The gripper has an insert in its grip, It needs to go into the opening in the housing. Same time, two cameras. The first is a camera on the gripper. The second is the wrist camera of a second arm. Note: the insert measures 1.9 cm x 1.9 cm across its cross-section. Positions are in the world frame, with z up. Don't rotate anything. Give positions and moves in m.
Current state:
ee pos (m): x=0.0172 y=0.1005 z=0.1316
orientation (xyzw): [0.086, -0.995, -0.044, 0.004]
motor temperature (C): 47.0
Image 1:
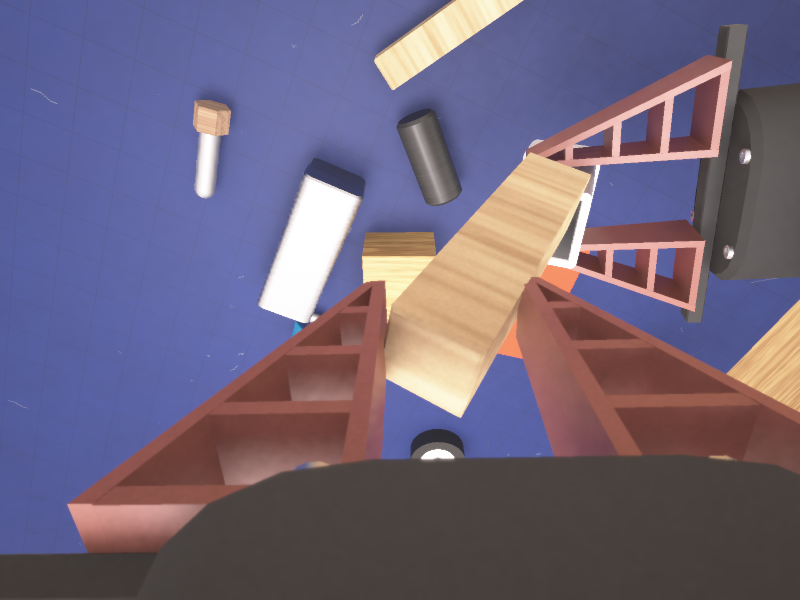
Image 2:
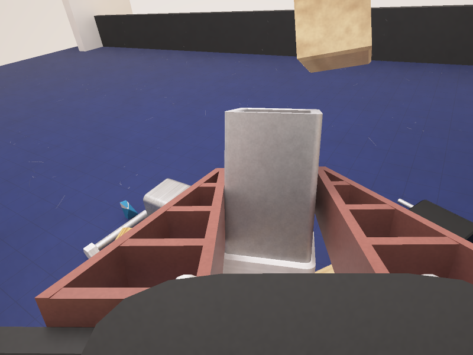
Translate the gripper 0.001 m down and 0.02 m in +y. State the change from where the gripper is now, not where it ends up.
x=0.0000 y=0.0200 z=-0.0010
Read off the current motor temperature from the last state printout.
47.0 C
